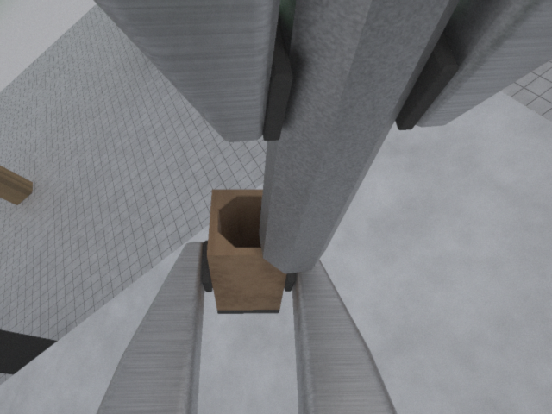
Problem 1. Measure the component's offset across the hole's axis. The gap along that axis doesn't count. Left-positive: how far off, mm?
-13.6 mm
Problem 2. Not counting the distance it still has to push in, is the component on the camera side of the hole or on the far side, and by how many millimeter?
On the camera side, 7.1 mm.
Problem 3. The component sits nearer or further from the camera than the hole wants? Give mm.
Nearer, 7.1 mm.
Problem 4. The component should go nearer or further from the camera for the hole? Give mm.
Further, 7.1 mm.
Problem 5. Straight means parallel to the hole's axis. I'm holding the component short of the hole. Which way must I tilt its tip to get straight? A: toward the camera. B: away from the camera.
A
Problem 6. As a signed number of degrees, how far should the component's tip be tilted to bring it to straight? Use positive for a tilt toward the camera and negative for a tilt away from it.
+8°
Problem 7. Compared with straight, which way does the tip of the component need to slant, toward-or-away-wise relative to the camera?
Toward the camera
